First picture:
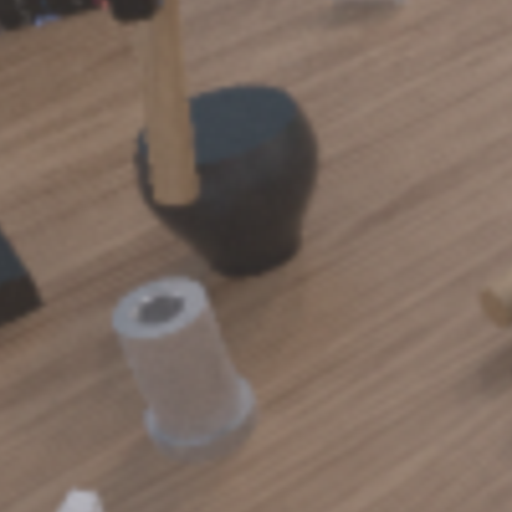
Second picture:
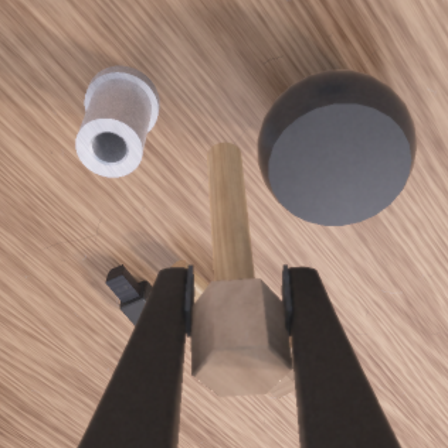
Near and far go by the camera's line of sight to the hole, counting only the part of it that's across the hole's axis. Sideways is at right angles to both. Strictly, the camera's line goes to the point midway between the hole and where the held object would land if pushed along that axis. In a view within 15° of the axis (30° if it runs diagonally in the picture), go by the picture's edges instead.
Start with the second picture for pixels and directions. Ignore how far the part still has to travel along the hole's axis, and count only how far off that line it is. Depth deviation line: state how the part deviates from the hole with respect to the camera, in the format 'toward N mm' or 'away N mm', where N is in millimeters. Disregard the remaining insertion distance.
toward 8 mm

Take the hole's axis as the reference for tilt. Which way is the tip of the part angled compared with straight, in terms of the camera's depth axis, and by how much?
Toward the camera, 8°

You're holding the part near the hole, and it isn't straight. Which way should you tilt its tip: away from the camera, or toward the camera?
away

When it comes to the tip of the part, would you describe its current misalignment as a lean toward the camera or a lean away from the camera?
Toward

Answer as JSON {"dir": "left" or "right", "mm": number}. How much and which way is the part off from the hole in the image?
{"dir": "right", "mm": 32}

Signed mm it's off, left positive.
-32 mm

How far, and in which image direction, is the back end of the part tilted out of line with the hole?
7° to the right

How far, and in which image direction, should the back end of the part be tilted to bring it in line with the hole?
7° to the left
